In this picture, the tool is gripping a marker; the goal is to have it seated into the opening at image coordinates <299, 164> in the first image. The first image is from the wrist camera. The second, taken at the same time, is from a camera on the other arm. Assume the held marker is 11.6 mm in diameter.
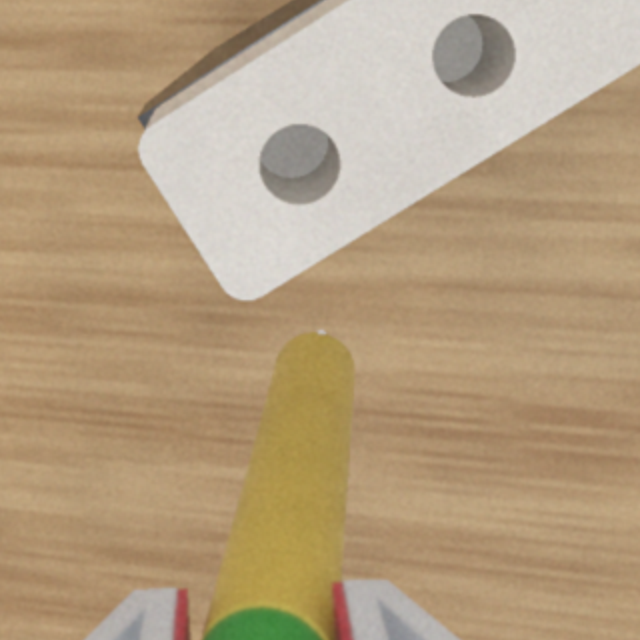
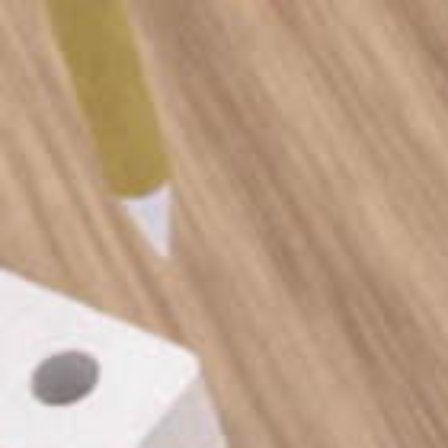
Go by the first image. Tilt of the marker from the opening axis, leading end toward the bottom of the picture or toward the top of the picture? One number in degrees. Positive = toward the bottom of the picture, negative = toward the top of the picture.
0

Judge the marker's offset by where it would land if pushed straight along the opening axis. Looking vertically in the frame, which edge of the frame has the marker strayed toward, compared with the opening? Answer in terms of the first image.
The bottom edge

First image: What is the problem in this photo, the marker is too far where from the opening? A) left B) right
B

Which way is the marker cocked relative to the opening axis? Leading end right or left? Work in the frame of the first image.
right

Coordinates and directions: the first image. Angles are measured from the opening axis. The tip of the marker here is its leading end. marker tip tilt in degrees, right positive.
6
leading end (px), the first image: (321, 333)
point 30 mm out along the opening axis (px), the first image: (309, 191)
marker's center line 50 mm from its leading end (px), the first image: (305, 427)
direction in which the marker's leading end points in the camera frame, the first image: [0.13, -0.16, 0.98]
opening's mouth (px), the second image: (65, 377)
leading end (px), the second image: (164, 256)
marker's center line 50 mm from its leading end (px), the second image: (101, 57)
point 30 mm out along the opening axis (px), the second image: (16, 267)
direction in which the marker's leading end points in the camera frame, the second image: [0.21, 0.58, 0.78]
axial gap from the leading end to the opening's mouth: 15.5 mm
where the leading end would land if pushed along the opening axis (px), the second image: (183, 313)
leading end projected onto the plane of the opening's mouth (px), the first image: (315, 311)

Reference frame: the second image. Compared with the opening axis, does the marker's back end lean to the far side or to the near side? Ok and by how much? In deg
near side, 6°
